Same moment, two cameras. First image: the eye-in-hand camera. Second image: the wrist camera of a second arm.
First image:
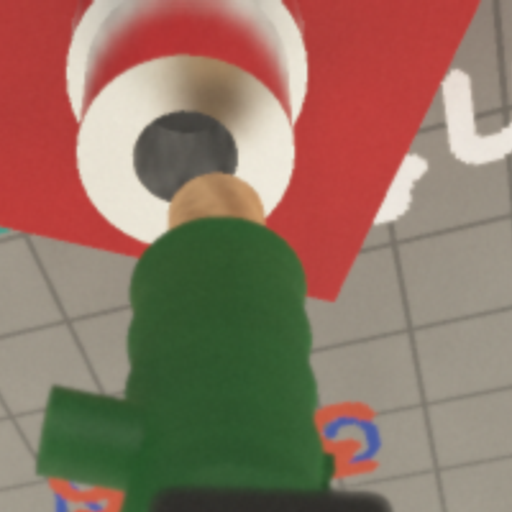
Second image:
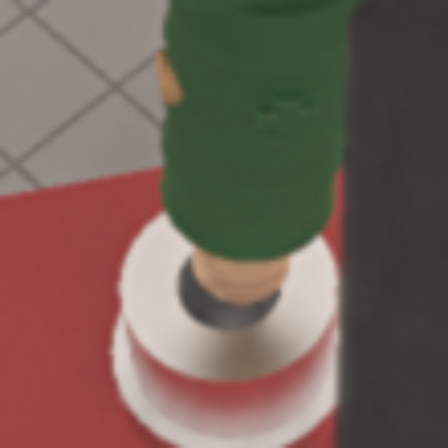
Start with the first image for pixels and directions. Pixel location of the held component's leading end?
[215, 215]

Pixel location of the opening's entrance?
[185, 159]

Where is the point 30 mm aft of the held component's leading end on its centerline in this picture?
[220, 416]

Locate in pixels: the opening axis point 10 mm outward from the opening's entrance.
[184, 220]

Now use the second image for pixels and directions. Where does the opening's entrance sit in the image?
[229, 284]

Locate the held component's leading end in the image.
[241, 262]

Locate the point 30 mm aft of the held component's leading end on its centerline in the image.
[259, 76]

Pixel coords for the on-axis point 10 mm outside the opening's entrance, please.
[226, 235]

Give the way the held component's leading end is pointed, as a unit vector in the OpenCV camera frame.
[-0.11, 0.51, 0.85]

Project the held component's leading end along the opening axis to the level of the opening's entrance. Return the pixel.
[243, 307]

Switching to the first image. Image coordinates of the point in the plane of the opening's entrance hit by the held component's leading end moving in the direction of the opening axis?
[215, 159]

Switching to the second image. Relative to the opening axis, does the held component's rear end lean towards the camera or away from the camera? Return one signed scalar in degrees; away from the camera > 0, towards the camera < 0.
2

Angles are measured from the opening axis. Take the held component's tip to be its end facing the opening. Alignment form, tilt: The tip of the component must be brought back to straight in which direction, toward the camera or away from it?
The tip must be brought back 2° away from the camera.

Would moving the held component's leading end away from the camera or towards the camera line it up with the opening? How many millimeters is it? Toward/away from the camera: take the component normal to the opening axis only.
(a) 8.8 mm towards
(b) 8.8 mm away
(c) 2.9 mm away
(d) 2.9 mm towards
c

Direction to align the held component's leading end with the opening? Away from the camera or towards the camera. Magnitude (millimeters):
Away, 2.9 mm

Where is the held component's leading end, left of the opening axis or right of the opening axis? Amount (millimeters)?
Right, 1.3 mm

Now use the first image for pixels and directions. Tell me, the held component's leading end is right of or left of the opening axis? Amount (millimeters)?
Right, 3.1 mm

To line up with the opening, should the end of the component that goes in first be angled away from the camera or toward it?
toward
